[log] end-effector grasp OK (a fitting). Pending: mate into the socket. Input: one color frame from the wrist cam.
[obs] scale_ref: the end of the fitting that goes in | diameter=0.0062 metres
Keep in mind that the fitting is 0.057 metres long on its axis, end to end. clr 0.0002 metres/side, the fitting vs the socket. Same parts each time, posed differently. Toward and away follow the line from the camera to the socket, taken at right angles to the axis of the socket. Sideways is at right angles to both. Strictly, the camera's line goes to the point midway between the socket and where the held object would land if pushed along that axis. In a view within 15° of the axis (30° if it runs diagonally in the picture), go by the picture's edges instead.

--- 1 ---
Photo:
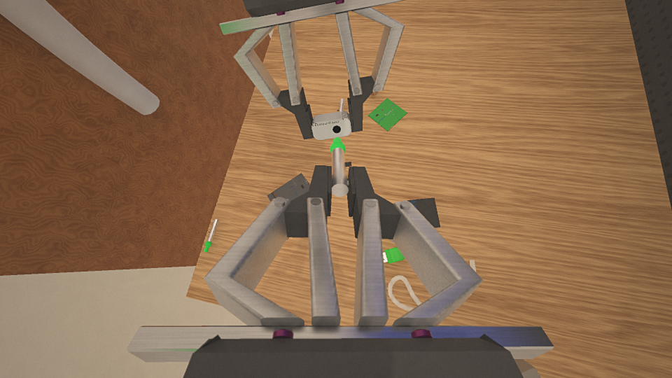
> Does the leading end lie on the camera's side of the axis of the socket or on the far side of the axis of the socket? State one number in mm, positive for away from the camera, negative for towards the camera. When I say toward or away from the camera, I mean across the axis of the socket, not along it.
0.0

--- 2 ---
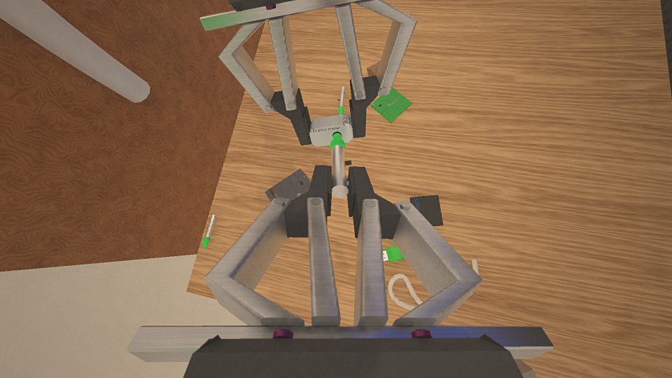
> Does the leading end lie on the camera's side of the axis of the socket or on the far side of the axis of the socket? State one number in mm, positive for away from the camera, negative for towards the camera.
+0.1

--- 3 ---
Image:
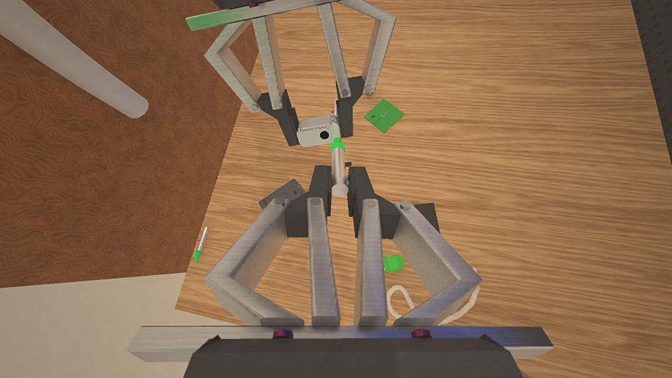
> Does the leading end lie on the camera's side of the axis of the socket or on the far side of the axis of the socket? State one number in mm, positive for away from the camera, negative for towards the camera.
+4.0

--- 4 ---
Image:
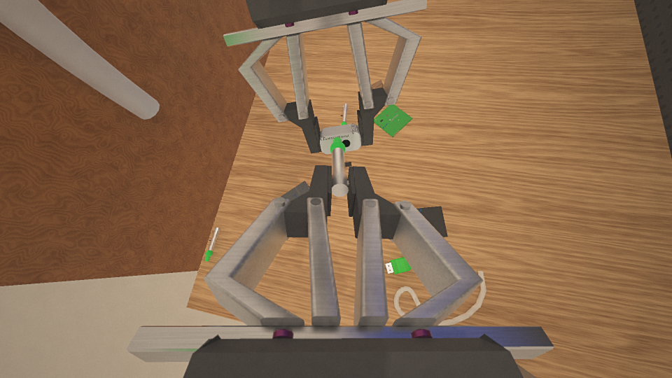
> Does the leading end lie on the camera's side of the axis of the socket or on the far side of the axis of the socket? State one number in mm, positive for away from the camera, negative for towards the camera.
-4.9

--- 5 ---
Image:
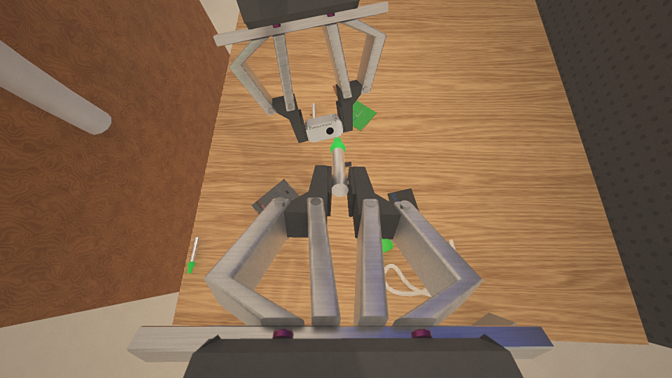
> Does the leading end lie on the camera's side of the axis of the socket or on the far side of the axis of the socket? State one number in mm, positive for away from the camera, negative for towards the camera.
-5.1

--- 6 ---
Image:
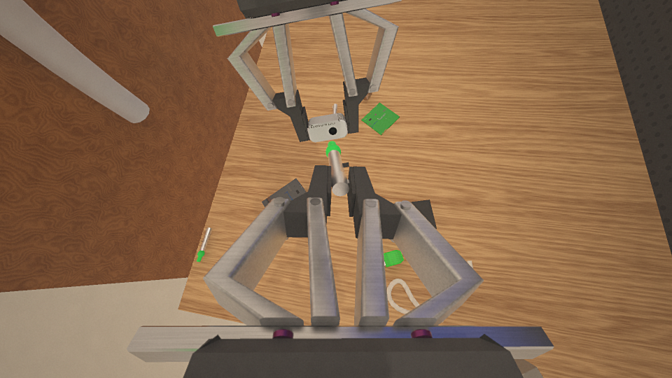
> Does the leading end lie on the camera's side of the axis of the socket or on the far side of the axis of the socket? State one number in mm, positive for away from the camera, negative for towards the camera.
+2.6

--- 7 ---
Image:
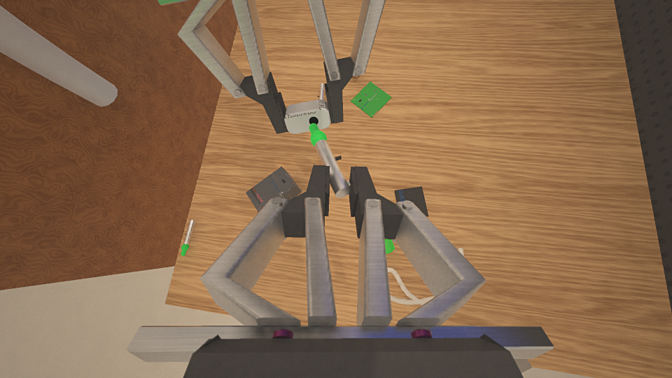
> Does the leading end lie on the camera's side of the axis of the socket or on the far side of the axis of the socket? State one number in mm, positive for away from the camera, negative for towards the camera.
+1.3

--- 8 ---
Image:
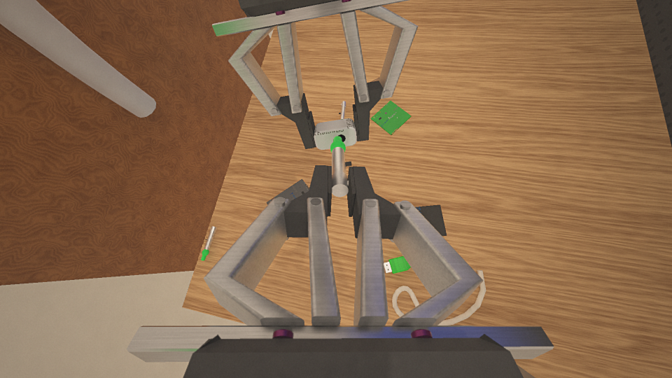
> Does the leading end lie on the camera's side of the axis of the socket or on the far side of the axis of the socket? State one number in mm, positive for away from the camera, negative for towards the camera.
-0.5
